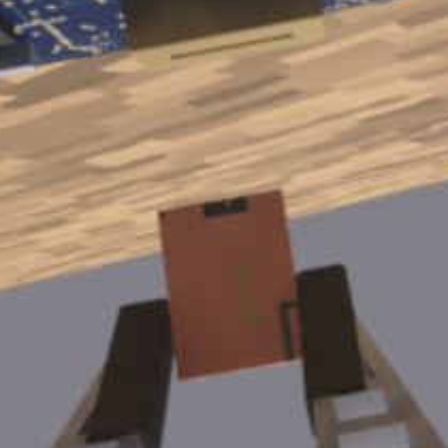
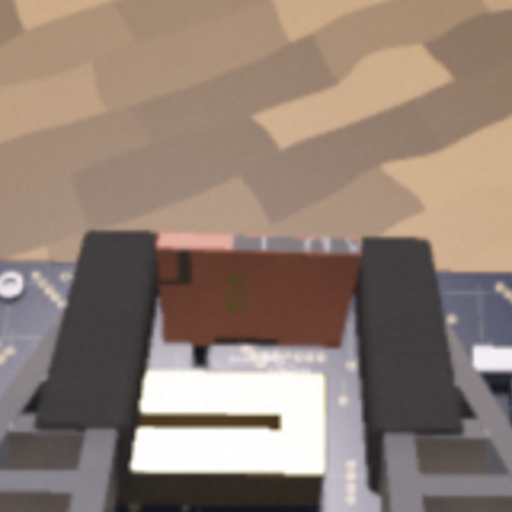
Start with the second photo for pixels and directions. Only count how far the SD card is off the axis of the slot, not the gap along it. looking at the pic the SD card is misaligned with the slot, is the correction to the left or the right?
to the left

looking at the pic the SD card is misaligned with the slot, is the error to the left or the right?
to the right

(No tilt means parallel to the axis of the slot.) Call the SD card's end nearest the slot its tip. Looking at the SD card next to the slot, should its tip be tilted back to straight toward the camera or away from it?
Its tip should be tilted back toward the camera.

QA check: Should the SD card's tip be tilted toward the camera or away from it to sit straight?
The tip should be tilted 5° toward the camera.

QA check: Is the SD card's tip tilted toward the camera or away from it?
The tip is tilted 5° away from the camera.
